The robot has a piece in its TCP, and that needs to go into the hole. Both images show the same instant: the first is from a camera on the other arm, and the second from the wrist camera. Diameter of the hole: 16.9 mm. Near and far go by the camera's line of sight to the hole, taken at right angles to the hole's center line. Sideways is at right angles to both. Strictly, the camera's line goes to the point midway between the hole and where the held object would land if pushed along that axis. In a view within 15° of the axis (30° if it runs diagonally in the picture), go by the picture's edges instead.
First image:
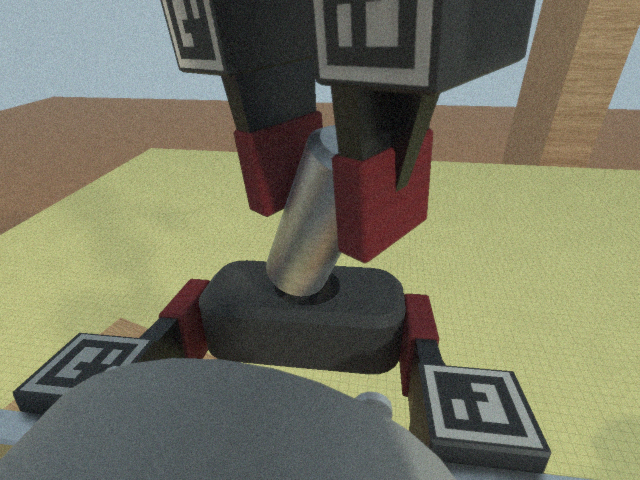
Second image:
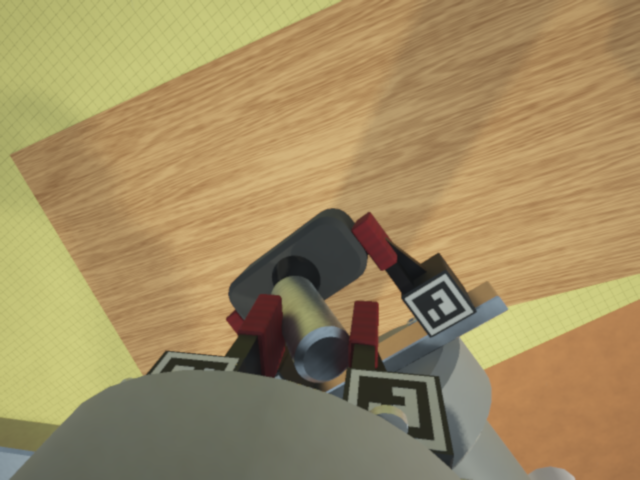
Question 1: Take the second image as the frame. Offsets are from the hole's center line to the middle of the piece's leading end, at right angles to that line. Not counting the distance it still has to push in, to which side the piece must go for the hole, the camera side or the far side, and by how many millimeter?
To the camera side, 3.5 mm.
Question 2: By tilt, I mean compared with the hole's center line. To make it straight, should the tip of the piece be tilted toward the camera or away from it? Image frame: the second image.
The tip should be tilted 13° toward the camera.
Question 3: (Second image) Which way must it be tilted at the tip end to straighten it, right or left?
right
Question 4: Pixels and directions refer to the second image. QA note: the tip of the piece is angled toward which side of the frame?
Left
